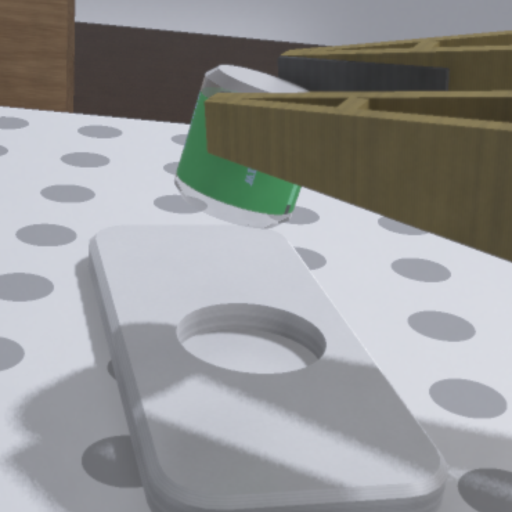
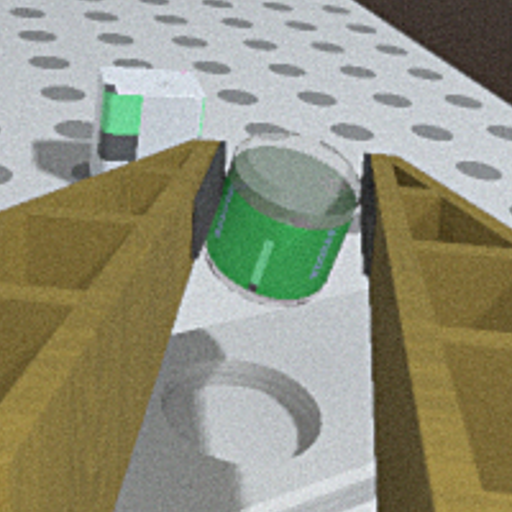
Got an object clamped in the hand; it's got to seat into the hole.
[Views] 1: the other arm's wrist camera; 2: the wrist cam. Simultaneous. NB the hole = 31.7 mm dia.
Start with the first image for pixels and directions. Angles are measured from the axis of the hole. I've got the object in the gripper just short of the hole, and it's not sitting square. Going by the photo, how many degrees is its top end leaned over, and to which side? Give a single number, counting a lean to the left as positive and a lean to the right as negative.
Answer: -12°
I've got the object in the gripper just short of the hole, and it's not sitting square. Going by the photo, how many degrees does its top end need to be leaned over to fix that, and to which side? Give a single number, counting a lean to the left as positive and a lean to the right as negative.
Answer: 12°
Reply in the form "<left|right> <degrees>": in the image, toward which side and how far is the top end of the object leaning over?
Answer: right 12
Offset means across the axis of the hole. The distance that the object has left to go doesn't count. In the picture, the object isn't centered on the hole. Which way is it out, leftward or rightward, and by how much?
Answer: Leftward, 7.2 mm
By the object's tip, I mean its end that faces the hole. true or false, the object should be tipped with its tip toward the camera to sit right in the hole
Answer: false
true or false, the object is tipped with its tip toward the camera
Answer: true
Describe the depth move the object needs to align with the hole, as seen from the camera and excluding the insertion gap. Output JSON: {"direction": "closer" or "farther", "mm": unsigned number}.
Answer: {"direction": "closer", "mm": 2.3}
